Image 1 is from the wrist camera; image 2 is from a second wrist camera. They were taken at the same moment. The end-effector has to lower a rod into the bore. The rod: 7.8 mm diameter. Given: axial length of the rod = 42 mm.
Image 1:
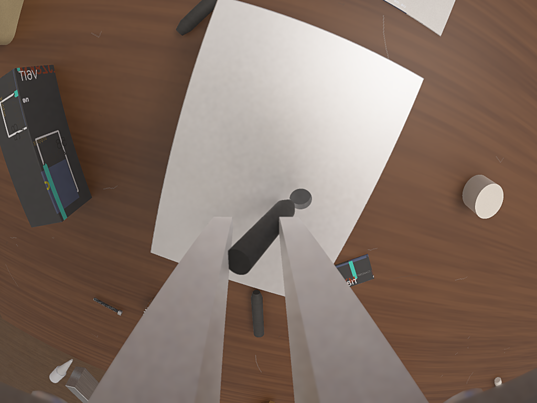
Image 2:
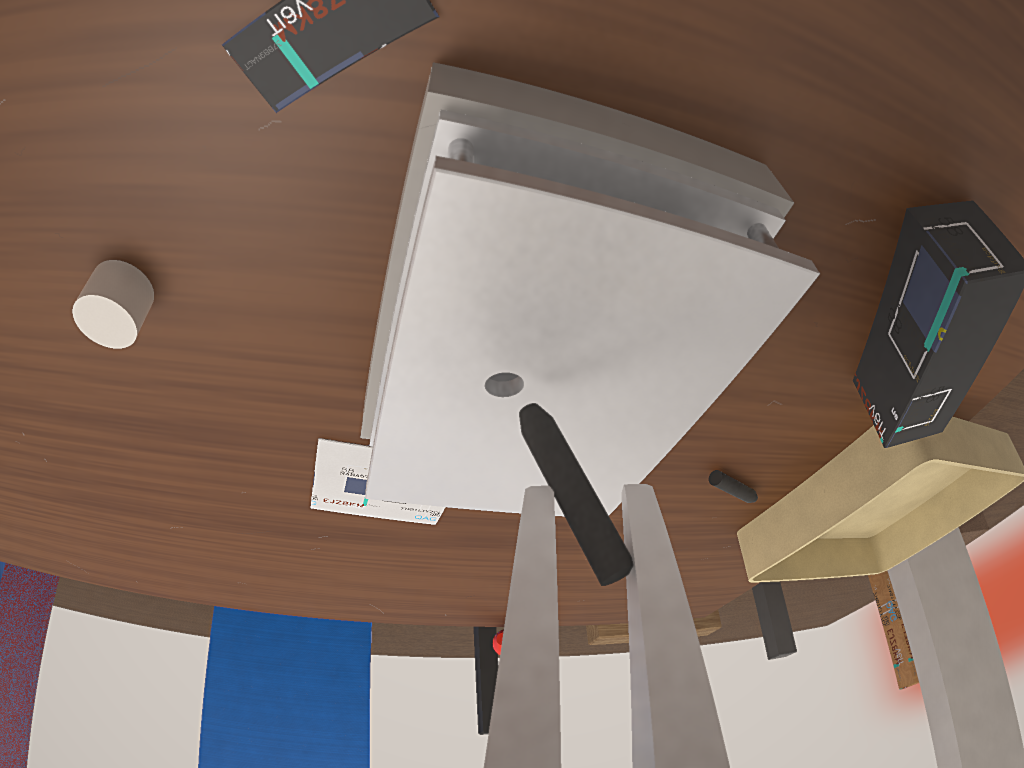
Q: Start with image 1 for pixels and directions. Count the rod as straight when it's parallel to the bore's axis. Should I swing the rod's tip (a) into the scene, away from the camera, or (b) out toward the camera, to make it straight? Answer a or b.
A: b

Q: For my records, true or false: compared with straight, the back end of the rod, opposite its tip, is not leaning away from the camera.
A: True

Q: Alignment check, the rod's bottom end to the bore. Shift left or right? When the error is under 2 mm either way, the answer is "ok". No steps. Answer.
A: right

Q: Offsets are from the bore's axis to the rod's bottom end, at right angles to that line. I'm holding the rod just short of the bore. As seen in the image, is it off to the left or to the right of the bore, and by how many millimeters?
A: To the left, 4.9 mm

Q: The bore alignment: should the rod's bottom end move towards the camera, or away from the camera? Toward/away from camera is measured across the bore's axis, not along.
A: away

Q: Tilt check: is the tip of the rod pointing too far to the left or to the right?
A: right

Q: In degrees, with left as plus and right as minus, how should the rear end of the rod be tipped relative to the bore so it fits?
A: -19.2°
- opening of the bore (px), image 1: [300, 199]
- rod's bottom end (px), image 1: [288, 205]
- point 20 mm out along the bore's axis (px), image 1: [304, 222]
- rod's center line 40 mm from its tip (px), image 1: [240, 258]
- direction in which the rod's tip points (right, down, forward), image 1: [0.37, -0.34, 0.86]
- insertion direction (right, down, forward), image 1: [0.04, -0.41, 0.91]
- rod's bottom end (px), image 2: [528, 410]
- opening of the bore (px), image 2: [504, 385]
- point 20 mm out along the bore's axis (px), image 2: [509, 460]
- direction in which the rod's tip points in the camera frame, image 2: [-0.40, -0.73, 0.55]
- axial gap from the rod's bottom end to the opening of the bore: 7.2 mm
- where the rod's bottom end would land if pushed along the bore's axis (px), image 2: [526, 384]
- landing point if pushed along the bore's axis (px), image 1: [288, 197]

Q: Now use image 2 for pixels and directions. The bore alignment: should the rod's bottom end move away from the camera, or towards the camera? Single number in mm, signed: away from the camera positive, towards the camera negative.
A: -0.5

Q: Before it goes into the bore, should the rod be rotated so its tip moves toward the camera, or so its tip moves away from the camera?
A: It should be rotated so its tip moves away from the camera.

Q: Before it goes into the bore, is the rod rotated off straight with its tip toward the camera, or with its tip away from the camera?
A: It's rotated with its tip toward the camera.
